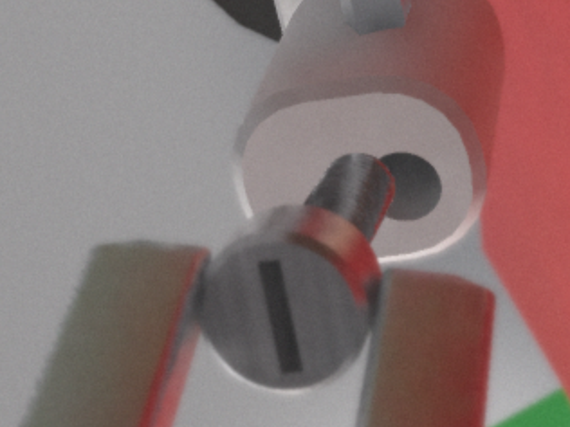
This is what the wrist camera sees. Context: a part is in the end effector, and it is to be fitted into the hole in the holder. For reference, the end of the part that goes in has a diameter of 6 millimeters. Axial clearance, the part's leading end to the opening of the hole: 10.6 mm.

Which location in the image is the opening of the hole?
(403, 186)

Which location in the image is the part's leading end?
(359, 186)

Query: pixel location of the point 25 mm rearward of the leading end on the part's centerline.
(285, 309)

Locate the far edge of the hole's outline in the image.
(393, 219)

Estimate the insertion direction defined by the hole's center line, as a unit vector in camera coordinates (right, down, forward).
[0.06, -0.39, 0.92]

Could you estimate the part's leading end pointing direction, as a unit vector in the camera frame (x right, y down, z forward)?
[0.11, -0.23, 0.97]

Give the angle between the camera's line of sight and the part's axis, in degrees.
22 deg

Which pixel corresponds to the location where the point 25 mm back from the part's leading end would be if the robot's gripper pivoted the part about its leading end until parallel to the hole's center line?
(305, 366)

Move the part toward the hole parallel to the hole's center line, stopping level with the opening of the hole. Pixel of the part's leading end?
(377, 128)

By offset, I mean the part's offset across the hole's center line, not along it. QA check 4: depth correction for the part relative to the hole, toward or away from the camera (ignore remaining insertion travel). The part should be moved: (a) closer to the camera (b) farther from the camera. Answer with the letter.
b

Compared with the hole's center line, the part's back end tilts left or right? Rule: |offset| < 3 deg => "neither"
left

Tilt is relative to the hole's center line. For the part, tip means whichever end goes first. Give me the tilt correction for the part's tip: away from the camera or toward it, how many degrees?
Toward the camera, 8°

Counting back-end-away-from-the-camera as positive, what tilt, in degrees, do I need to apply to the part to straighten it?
8 degrees

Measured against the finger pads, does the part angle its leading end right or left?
right
